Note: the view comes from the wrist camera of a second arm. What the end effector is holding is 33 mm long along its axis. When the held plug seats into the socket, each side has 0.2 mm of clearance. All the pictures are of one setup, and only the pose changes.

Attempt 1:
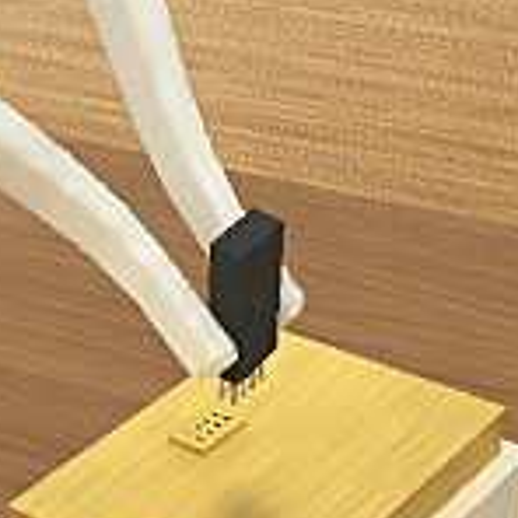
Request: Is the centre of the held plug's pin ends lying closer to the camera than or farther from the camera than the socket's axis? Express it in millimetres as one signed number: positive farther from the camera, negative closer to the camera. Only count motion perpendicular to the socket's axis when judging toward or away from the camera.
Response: -3.0
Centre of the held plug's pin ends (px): x=241, y=388
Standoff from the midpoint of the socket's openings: 9.2 mm

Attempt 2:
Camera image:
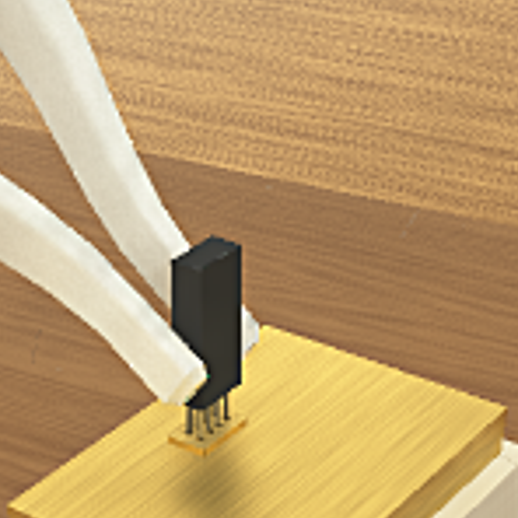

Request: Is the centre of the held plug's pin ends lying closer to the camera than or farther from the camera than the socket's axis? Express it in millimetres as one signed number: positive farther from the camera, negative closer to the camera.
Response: 0.0
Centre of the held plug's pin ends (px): x=207, y=424
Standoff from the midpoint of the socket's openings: 0.2 mm

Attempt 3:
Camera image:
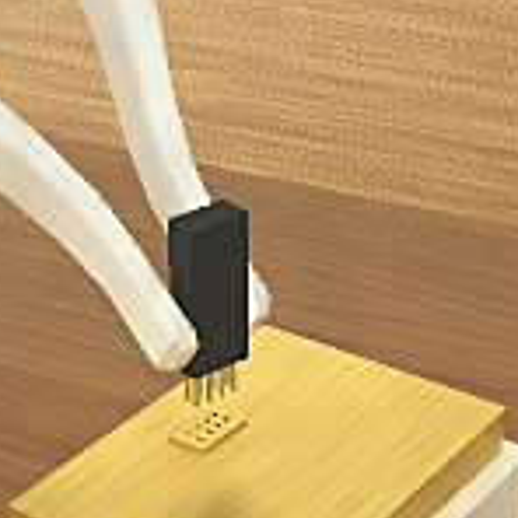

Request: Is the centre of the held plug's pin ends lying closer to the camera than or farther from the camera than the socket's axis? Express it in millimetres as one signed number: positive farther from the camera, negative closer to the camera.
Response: -4.0
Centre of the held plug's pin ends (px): x=210, y=395
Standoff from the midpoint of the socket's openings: 8.6 mm

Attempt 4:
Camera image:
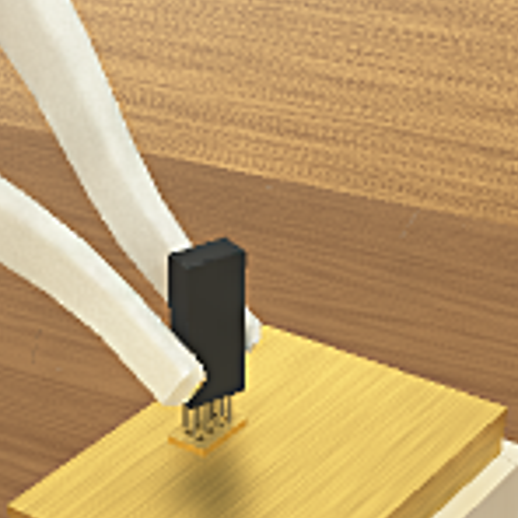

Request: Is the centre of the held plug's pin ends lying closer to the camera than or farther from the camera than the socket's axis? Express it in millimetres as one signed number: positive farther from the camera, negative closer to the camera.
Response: 0.0
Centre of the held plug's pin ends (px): x=208, y=424
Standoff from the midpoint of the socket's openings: 0.2 mm

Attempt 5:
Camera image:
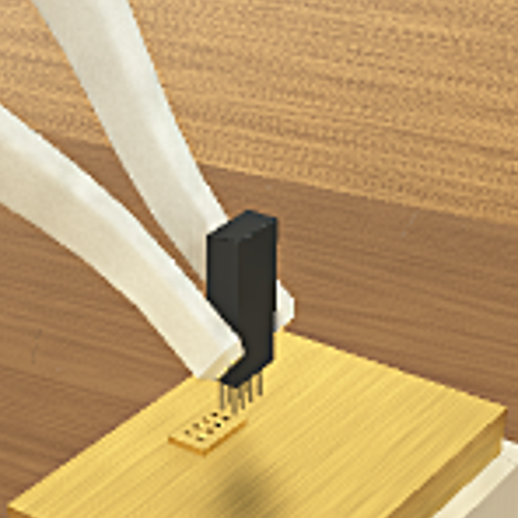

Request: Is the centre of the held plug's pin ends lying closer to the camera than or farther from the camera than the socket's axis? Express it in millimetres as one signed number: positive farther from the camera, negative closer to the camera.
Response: 0.6
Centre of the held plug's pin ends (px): x=240, y=402
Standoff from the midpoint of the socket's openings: 4.3 mm
